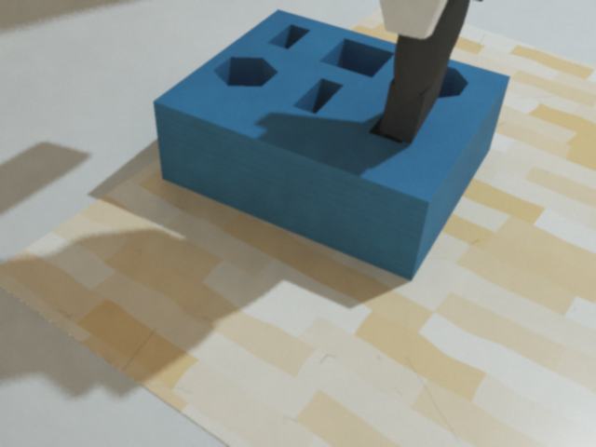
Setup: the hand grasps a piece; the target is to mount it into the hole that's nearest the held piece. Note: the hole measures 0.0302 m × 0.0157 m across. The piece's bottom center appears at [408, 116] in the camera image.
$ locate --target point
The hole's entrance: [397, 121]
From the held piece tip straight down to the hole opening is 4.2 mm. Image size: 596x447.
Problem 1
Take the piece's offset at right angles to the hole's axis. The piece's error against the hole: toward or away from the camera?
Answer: Toward

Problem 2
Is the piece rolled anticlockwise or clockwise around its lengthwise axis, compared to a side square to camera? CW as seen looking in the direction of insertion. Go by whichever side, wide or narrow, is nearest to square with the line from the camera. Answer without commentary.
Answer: Clockwise

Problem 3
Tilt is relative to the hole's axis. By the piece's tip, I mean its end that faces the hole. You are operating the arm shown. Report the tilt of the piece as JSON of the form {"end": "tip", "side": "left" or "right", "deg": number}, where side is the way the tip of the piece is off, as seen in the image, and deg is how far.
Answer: {"end": "tip", "side": "left", "deg": 3.3}

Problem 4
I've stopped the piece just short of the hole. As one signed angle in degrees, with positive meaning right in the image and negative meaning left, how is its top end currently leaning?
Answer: 3.3°

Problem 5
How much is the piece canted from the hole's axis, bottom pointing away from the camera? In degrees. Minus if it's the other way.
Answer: 14.3

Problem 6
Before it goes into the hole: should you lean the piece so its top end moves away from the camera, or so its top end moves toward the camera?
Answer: away
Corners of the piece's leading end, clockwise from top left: [406, 90], [435, 102], [410, 144], [380, 131]
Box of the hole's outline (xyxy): [368, 101, 426, 143]
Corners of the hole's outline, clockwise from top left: [394, 101], [426, 111], [401, 143], [368, 132]
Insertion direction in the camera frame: [-0.04, 0.74, 0.67]
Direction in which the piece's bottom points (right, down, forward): [-0.05, 0.54, 0.84]
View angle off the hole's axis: 56.9°
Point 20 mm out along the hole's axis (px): [404, 82]
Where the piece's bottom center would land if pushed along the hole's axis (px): [407, 124]
